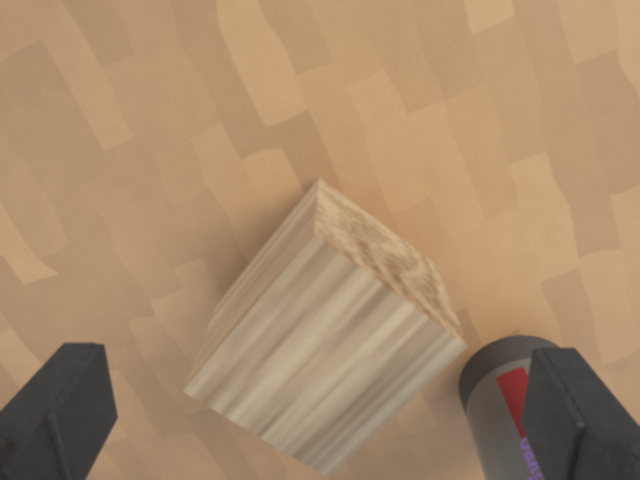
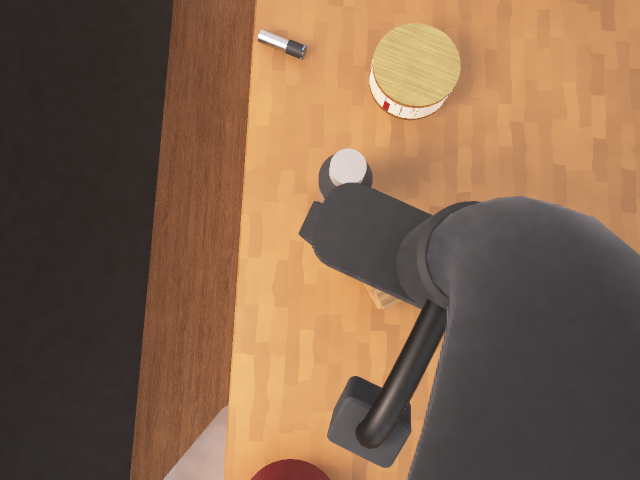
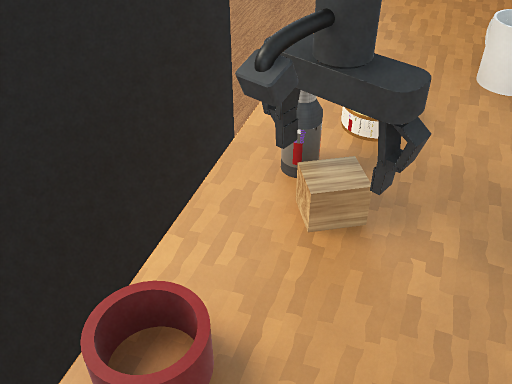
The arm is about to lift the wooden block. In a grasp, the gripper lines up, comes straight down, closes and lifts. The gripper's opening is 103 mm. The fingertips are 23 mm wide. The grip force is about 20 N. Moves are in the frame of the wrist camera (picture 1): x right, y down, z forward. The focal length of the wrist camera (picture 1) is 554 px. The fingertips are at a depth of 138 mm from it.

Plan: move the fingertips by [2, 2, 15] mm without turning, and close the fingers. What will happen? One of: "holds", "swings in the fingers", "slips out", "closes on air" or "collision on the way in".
closes on air

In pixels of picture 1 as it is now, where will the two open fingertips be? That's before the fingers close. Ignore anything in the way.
[138, 373] and [512, 378]

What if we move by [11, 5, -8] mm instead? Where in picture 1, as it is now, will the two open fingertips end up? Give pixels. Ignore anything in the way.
[144, 409] and [584, 415]

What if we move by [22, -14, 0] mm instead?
[199, 324] and [614, 328]

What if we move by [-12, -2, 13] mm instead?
[84, 361] and [461, 365]

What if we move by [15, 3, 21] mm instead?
[191, 372] and [550, 376]

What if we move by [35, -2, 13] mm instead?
[256, 363] and [636, 367]

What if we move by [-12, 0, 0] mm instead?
[62, 381] and [475, 386]

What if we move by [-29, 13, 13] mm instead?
[27, 417] and [401, 422]
